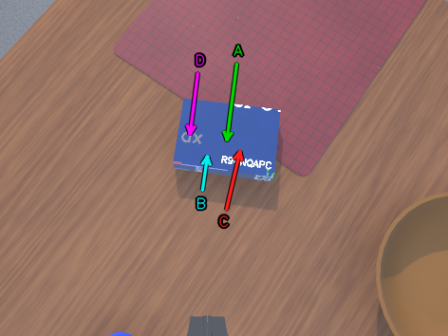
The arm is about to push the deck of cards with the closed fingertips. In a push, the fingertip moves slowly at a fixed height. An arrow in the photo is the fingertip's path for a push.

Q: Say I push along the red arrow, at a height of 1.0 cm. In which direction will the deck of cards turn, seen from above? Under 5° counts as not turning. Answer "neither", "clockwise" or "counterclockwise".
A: counterclockwise
